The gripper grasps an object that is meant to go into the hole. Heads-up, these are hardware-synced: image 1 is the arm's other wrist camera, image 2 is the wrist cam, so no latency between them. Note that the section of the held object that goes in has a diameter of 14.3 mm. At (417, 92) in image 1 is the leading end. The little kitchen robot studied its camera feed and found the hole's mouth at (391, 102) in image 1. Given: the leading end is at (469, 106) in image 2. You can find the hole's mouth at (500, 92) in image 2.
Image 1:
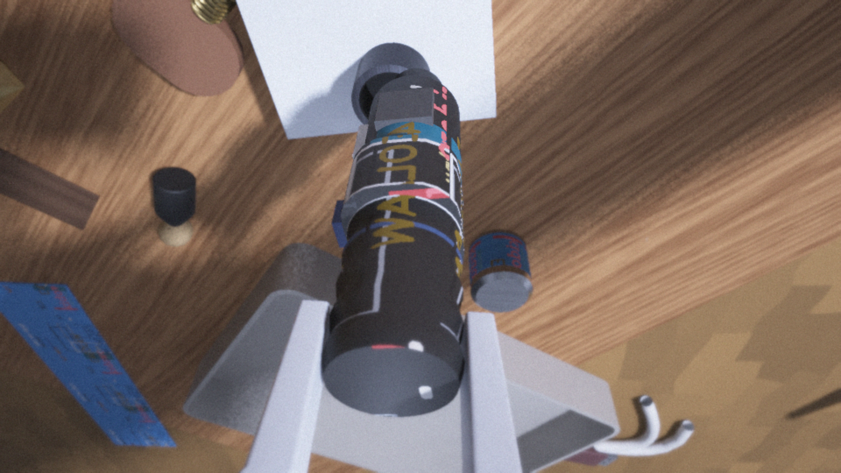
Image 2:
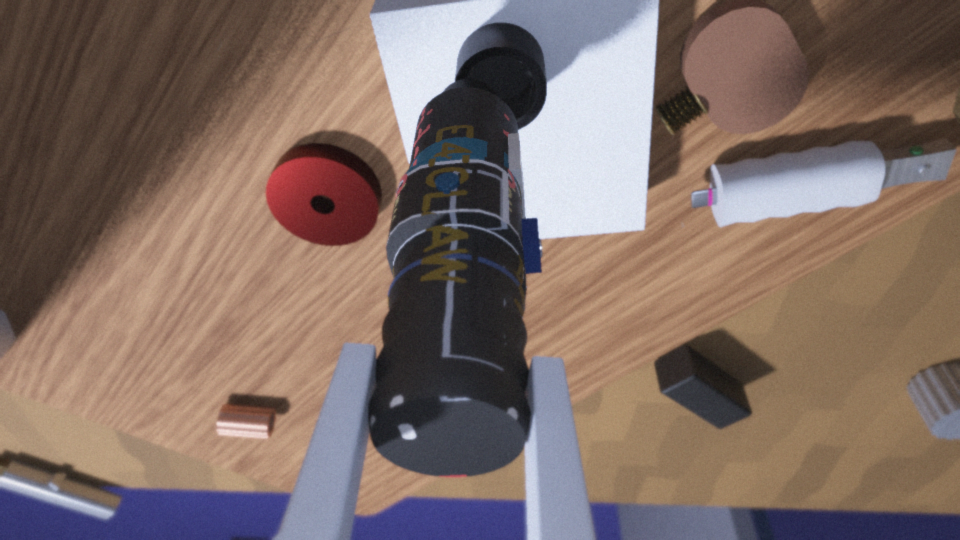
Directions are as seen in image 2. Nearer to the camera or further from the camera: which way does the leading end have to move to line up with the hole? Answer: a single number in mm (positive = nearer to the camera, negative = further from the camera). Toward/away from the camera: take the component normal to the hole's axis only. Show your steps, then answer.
Image 2: leading end at (469, 106), hole at (500, 92)
Image 1: leading end at (417, 92), hole at (391, 102)
Let g be the gap along the axis, d the offset away from image 2's camera, and s the offset to the right in image 2
s ≈ -7.0 mm
In image 2 it looks 3.1 mm out along the axis: 0.46 g + 0.89 d + 0.05 s = 3.1
In image 1 it looks -3.5 mm out along the axis: 0.5 g - 0.86 d + 0.1 s = -3.5
Solving: g = 0.6 mm, d = 3.6 mm
Final answer: 3.6

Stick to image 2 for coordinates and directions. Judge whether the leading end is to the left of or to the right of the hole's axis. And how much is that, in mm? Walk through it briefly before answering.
Leading end at (469, 106), hole at (500, 92)
Gap along the axis ≈ 0.6 mm
Pushed straight in, it lands at (469, 105)
Its miss has a component of 30.3 px to the left
Scale that way ≈ 4.34 px/mm
Offset = 30.3 / 4.34 = 7.0 mm
Final answer: 7.0 mm left

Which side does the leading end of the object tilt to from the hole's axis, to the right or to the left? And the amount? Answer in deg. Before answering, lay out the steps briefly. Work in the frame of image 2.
Leading end at (469, 106)
50 mm back along its center line: (459, 252)
If it were straight, that would be at (456, 251)
The difference has a component of 3.1 px to the right
At about 5.82 px/mm, that's 3.1 / 5.82 = 0.5 mm
Its tail end leans asin(0.5 / 50) = 1° that way, so its leading end points to the left
Final answer: 1 deg left
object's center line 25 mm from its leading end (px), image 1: (412, 146)
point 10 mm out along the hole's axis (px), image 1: (388, 122)
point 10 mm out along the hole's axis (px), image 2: (500, 114)
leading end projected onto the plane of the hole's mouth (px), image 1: (417, 91)

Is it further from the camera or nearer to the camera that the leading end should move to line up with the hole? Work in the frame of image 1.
further
